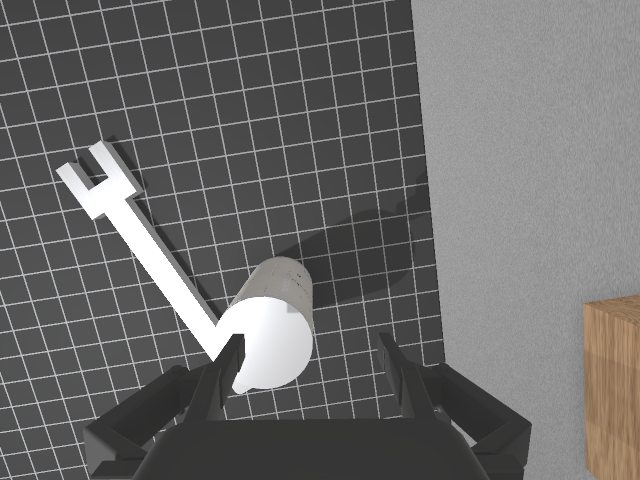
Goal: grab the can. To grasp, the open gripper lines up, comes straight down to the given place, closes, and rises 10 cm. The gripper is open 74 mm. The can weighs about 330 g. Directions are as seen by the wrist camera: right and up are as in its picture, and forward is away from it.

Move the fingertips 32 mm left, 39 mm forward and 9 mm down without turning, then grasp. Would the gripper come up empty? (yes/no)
no
